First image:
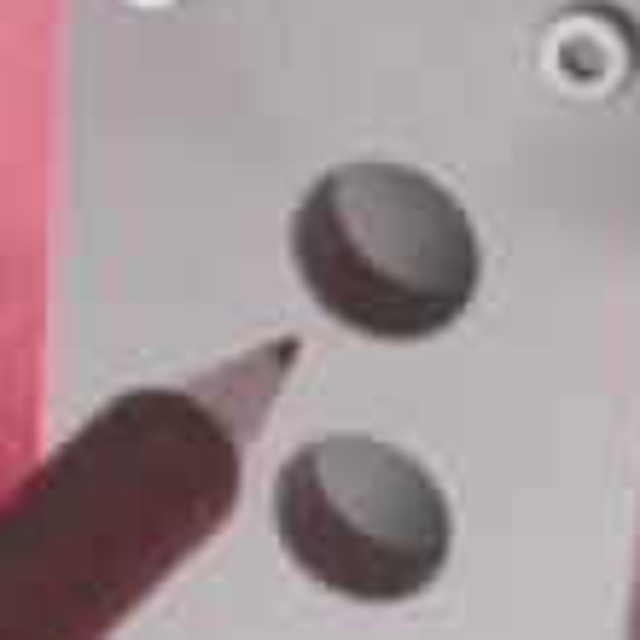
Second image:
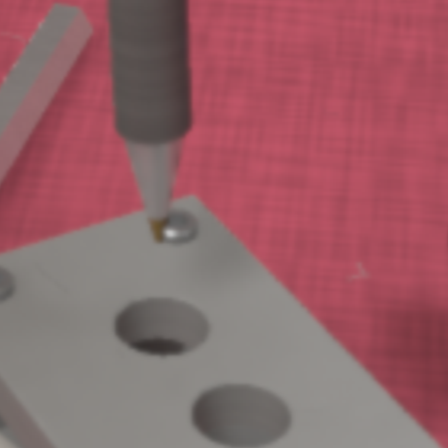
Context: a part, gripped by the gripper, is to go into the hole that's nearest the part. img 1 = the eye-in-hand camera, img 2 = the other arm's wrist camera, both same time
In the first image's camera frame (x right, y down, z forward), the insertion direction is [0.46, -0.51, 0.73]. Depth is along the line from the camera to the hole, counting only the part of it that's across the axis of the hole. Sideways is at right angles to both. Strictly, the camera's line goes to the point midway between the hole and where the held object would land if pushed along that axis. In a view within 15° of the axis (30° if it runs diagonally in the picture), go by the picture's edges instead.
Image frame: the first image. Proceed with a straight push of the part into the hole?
No. Tilt the part's rear end 4° right, pivoting on its leading end. Then slide it straight in.
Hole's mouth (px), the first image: [385, 252]
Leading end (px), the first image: [294, 341]
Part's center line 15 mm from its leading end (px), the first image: [159, 469]
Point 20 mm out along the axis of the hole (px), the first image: [232, 433]
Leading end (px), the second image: [159, 241]
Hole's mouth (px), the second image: [161, 324]
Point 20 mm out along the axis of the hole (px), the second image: [167, 168]
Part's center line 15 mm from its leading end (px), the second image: [153, 118]
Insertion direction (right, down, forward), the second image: [0.05, 0.82, 0.57]
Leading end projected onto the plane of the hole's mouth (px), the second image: [156, 324]
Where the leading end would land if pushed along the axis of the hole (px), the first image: [375, 246]

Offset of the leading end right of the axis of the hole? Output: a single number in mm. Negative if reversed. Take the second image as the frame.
-1
